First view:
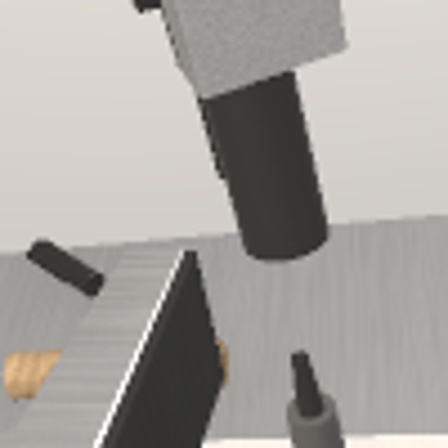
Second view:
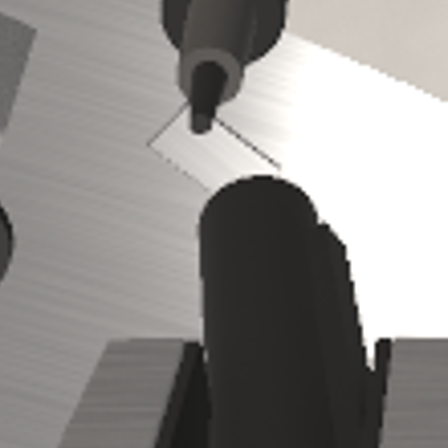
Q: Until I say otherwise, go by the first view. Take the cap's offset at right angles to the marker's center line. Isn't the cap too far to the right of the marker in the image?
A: Yes

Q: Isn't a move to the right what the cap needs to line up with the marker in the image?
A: No

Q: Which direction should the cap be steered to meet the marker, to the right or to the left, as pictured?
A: It should be steered to the left.

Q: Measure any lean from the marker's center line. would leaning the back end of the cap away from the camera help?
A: no

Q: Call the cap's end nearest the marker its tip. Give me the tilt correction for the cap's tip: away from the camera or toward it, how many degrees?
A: Away from the camera, 6.7°

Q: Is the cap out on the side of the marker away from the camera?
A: Yes

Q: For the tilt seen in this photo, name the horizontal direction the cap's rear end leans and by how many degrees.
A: Left, 2.0°
